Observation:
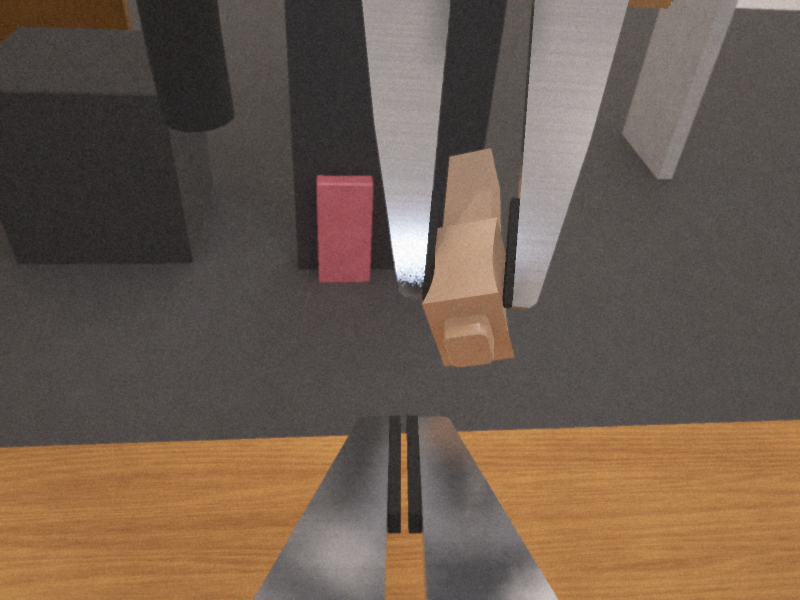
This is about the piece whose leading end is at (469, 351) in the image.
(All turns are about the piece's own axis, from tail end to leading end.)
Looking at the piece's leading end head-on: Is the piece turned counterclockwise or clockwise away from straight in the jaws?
Counterclockwise

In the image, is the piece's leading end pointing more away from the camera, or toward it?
Toward

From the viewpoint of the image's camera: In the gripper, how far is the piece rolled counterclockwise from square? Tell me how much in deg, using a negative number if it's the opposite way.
+17.9
